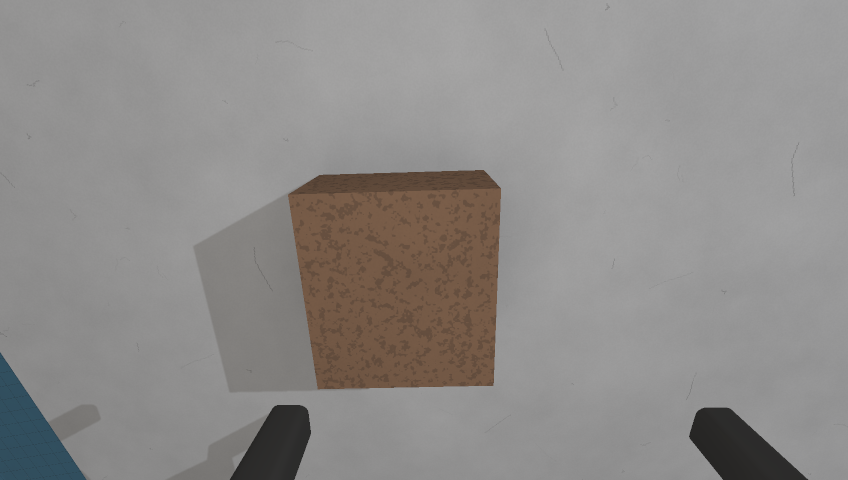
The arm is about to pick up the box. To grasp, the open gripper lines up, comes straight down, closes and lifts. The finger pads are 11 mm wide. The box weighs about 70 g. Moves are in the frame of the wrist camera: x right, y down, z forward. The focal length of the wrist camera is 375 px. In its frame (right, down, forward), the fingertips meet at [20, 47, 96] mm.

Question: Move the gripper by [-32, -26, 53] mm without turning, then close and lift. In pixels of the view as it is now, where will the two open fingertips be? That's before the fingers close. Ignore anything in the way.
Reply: [270, 292] and [516, 293]

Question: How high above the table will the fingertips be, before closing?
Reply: 41 mm

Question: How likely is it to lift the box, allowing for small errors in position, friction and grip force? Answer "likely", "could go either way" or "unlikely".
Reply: could go either way

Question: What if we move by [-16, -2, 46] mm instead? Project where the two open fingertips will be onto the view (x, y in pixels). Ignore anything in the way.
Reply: [304, 357] and [562, 358]

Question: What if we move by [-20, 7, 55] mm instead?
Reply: [301, 373] and [544, 375]
